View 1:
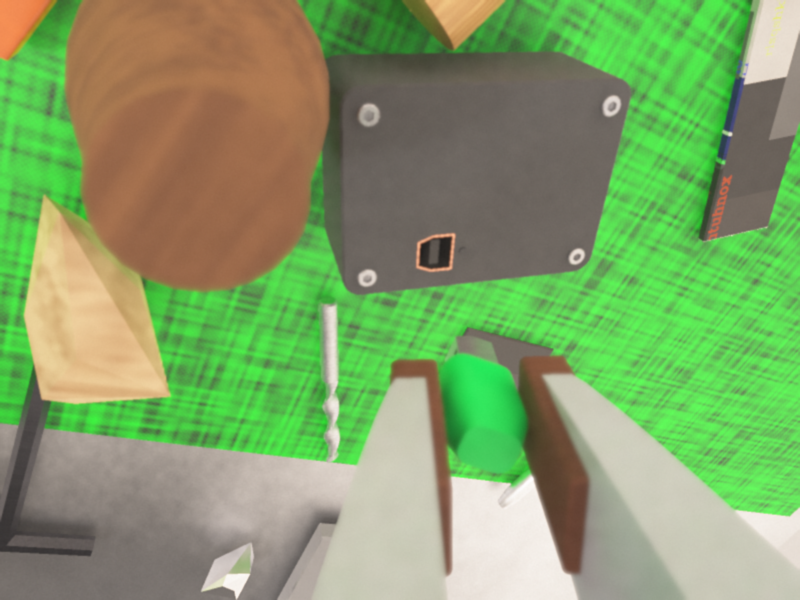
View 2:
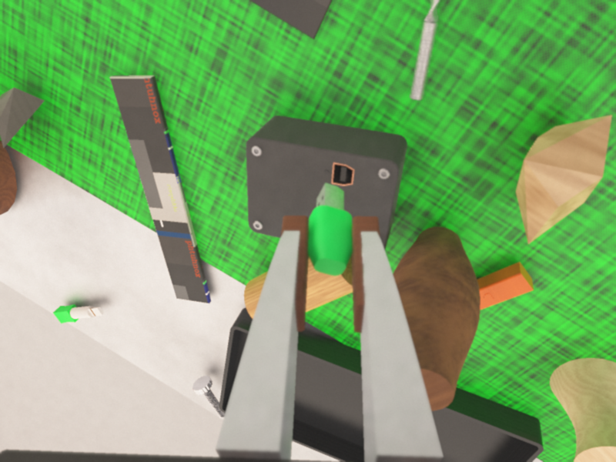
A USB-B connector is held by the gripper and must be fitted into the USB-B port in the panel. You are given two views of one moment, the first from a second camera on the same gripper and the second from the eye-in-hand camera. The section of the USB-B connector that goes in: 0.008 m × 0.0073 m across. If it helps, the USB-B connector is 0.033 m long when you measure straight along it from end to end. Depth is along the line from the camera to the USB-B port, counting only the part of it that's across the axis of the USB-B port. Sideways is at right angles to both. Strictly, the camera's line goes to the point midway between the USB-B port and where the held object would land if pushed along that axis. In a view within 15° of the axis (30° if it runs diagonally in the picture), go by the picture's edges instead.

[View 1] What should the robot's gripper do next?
Tilt the USB-B connector's tail end 7° right and 19° to the far side, pivoting on its leading end. Roll it 20° counterclockwise, as seen from its tail end. Shift the USB-B connector 0.0051 m right and 0.0052 m to the near side. Then slide it straight in.
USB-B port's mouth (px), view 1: (435, 253)
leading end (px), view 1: (466, 353)
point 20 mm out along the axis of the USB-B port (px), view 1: (464, 299)
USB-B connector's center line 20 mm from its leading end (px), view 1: (478, 405)
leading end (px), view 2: (330, 193)
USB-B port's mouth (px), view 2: (342, 175)
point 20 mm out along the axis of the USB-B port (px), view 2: (330, 198)
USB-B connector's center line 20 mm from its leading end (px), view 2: (330, 235)
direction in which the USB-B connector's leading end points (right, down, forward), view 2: [0.04, -0.73, 0.68]
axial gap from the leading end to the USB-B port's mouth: 0.0288 m
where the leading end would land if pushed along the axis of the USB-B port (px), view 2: (349, 160)
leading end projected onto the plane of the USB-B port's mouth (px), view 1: (425, 279)
